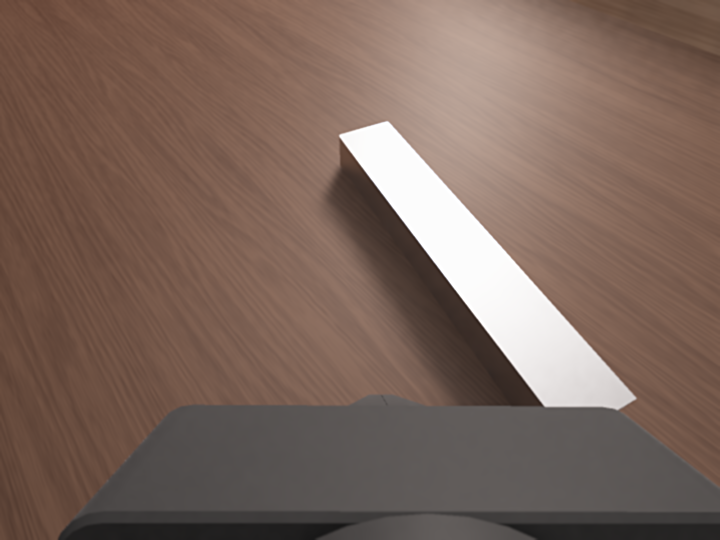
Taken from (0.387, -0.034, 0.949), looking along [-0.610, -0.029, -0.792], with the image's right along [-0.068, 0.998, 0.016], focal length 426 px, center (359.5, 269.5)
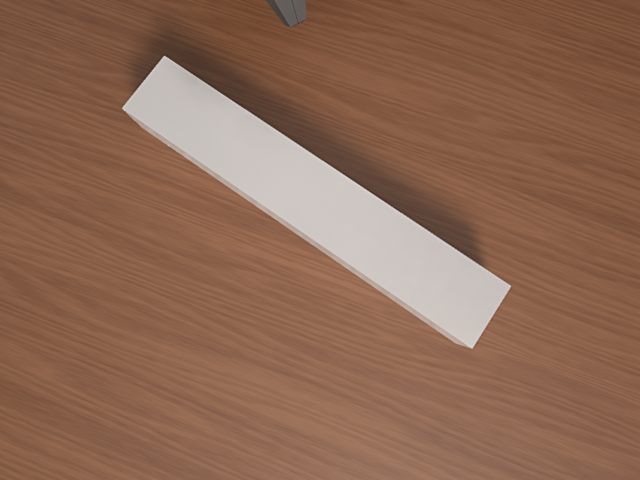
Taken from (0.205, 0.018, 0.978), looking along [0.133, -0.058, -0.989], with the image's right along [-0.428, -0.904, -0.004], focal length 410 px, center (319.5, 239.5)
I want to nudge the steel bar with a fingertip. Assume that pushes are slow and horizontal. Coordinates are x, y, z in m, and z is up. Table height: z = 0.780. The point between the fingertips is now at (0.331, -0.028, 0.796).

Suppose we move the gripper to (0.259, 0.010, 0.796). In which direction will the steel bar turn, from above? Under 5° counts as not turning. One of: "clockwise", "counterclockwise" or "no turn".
counterclockwise
